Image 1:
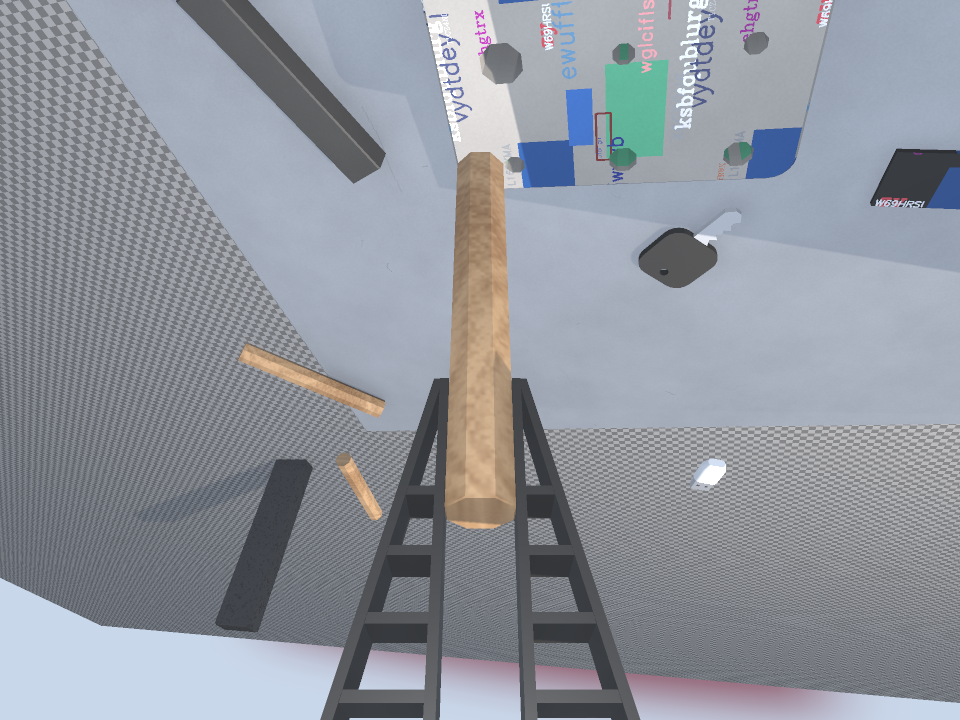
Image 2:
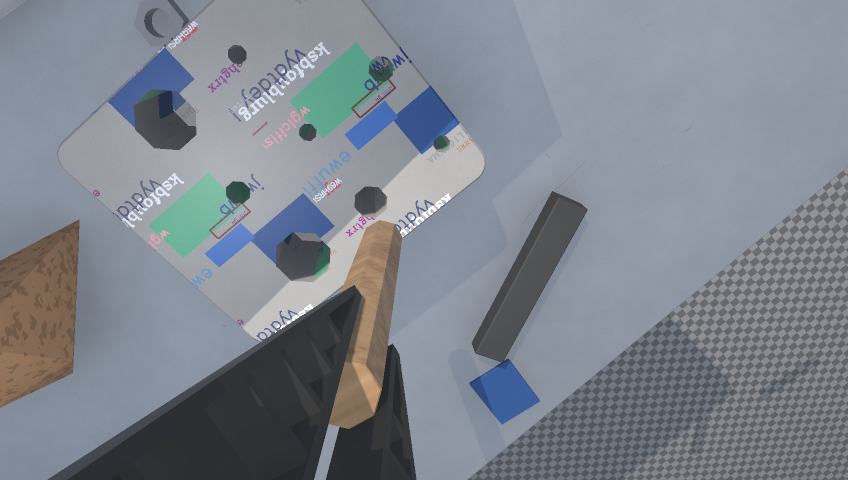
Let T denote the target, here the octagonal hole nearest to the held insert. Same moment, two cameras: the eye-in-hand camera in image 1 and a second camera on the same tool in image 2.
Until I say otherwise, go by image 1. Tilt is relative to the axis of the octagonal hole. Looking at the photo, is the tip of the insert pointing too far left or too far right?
It's pointing too far left.
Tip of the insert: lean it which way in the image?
Right
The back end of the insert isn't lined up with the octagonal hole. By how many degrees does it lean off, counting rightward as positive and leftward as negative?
+7.7°
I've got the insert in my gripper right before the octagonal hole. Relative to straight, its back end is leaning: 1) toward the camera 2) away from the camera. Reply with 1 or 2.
1
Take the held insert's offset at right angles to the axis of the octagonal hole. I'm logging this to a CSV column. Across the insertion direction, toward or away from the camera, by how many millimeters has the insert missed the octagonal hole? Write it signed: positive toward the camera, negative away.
-3.5
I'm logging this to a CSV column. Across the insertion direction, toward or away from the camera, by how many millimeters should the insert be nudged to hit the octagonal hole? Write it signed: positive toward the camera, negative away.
3.5
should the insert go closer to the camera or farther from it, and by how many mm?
closer to the camera, 3.5 mm
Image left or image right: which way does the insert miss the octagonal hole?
Image right
